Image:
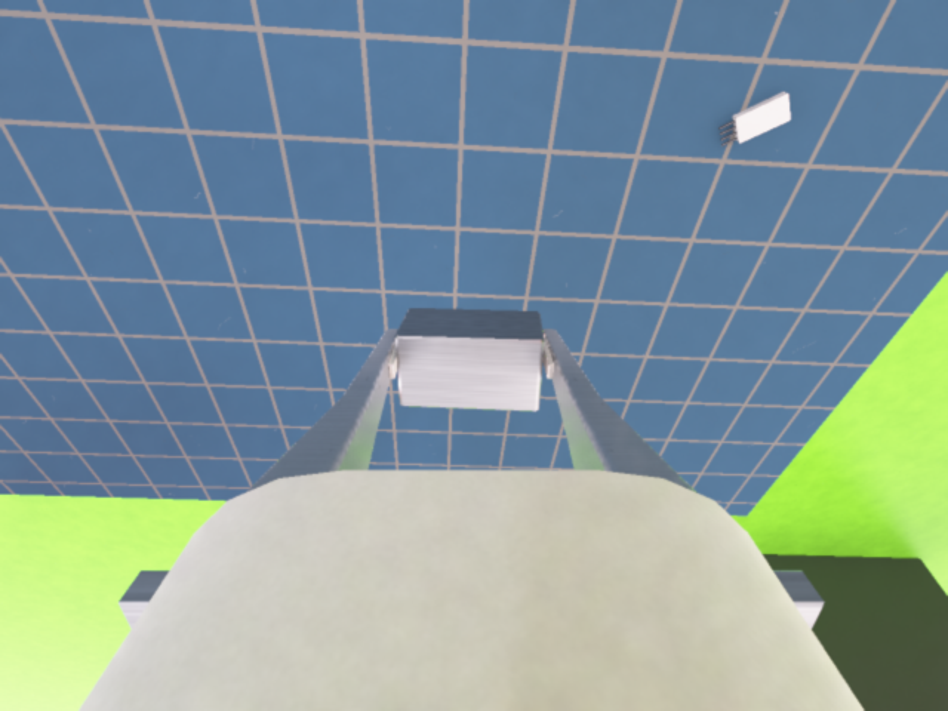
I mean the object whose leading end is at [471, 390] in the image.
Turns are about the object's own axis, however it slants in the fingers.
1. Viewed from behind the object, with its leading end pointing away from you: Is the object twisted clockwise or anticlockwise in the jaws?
Clockwise
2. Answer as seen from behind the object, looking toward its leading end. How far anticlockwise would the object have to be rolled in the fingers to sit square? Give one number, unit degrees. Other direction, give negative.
4
